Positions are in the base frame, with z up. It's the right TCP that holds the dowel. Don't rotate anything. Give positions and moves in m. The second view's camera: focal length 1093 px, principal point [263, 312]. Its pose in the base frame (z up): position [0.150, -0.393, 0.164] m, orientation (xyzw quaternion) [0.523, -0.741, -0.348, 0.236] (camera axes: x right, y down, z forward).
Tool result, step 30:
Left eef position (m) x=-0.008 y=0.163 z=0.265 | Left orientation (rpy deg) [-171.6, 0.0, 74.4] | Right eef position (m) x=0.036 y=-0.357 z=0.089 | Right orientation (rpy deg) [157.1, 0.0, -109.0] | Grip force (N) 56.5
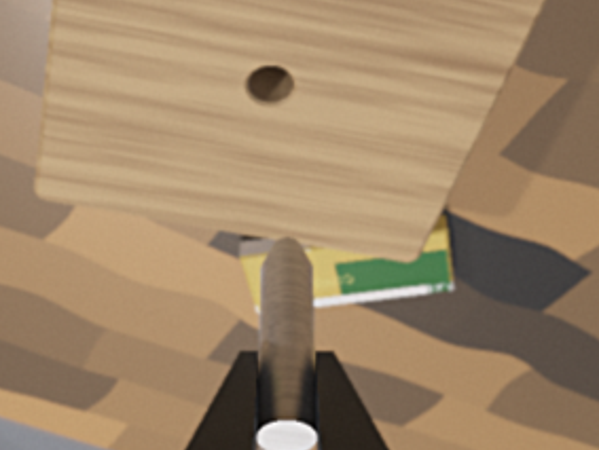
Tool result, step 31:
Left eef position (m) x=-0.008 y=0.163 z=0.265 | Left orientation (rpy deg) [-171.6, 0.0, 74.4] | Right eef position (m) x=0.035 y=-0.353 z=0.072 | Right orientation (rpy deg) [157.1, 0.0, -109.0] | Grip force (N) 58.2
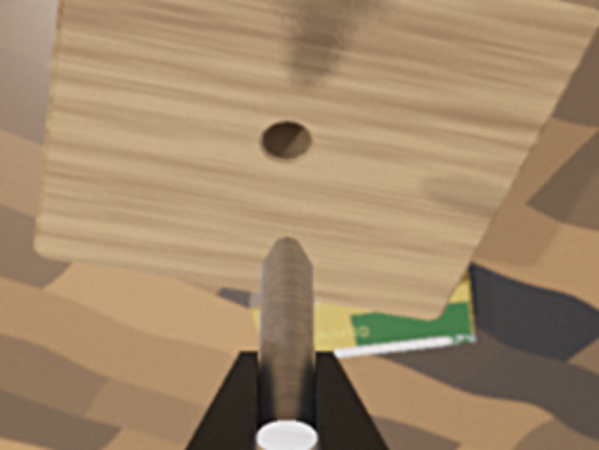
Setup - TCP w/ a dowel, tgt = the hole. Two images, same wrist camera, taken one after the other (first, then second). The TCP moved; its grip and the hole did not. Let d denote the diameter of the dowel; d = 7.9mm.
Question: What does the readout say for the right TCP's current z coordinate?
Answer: 0.072
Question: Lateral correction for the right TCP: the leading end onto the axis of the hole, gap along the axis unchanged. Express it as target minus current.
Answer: x=0.000 y=0.000 z=0.000
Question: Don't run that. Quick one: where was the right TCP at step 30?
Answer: x=0.036 y=-0.357 z=0.089
